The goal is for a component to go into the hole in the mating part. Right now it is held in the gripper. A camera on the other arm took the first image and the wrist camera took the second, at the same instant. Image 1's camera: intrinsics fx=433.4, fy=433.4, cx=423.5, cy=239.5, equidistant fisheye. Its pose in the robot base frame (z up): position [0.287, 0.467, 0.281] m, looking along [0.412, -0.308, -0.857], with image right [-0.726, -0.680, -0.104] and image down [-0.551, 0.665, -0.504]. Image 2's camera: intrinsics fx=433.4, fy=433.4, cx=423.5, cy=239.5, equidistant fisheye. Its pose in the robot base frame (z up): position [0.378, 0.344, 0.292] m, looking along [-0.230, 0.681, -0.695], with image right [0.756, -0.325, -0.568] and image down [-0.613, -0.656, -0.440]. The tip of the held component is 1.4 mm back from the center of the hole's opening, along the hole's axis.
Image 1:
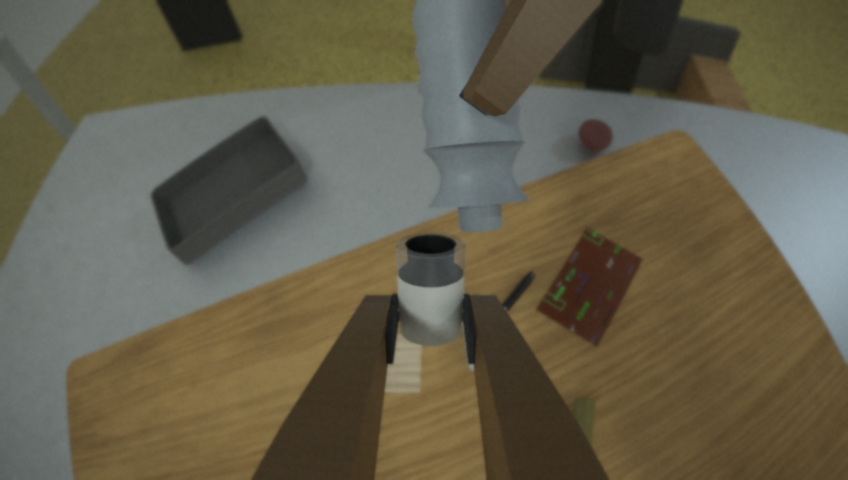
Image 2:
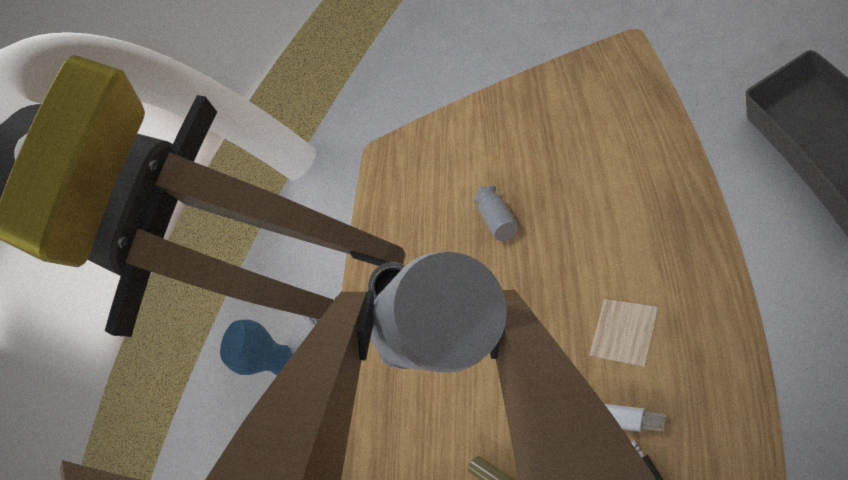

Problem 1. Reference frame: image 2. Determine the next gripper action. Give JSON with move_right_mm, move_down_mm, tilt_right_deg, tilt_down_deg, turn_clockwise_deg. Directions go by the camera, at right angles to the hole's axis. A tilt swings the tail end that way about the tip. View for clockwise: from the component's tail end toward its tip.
{"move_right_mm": -2.8, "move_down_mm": -14.0, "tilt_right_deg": -14, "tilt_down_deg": 1, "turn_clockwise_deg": 0}

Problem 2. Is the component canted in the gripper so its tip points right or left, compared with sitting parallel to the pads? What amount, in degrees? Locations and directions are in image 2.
Left, 14°
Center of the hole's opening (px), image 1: (430, 243)
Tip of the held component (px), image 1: (481, 228)
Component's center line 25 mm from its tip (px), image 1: (472, 128)
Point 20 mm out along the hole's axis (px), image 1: (430, 160)
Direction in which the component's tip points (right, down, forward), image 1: [0.09, 0.98, 0.15]
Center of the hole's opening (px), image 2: (392, 286)
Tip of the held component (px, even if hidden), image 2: (399, 328)
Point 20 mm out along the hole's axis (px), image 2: (386, 276)
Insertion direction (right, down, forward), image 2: [0.01, 0.24, 0.97]
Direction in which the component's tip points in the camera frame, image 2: [-0.23, 0.26, 0.94]
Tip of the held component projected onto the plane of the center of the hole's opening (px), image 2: (400, 328)
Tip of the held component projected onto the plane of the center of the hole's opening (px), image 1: (480, 233)
